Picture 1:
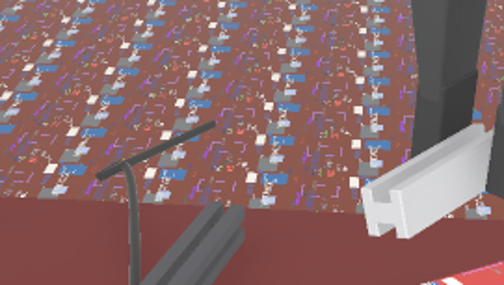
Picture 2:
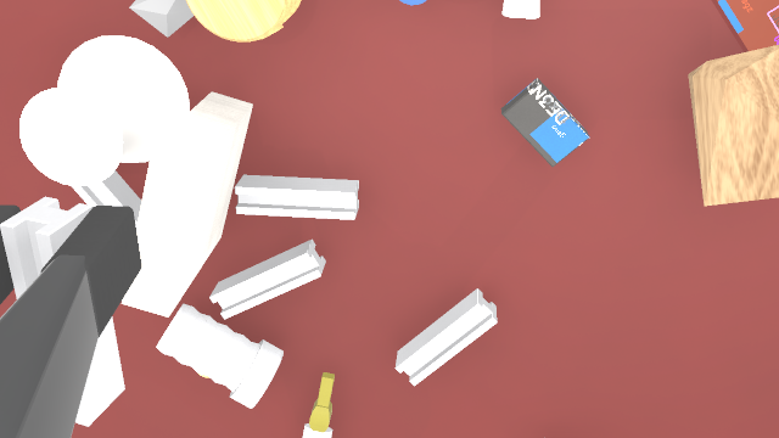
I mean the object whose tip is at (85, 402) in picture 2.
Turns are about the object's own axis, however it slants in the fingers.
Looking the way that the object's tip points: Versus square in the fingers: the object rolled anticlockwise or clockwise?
clockwise
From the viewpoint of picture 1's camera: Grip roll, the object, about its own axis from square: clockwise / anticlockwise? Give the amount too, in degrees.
anticlockwise, 18°
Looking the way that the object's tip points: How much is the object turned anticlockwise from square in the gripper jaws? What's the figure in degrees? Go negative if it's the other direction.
-18
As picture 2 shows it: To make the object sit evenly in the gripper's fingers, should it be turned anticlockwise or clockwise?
anticlockwise
